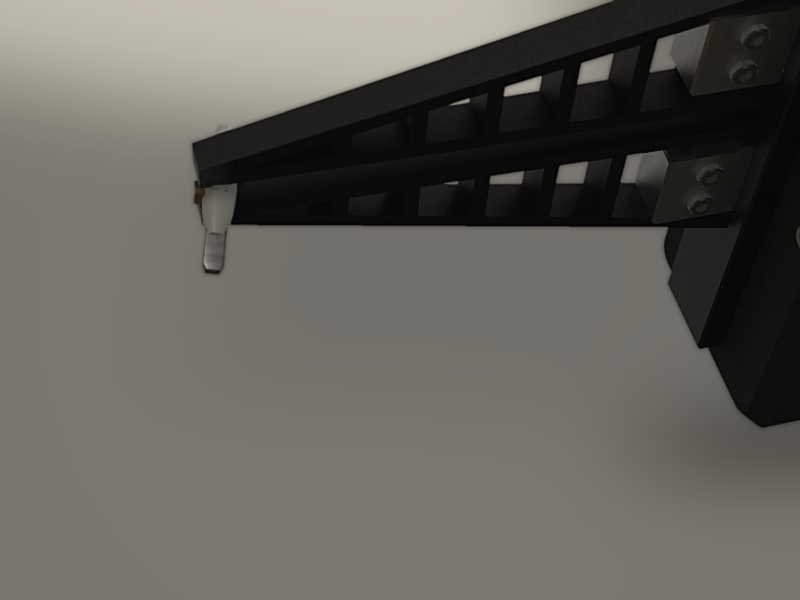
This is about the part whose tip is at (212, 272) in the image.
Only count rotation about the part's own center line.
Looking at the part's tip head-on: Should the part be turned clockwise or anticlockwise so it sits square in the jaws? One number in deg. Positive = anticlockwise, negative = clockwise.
8

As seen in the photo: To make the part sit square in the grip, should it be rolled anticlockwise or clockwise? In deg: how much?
8° anticlockwise
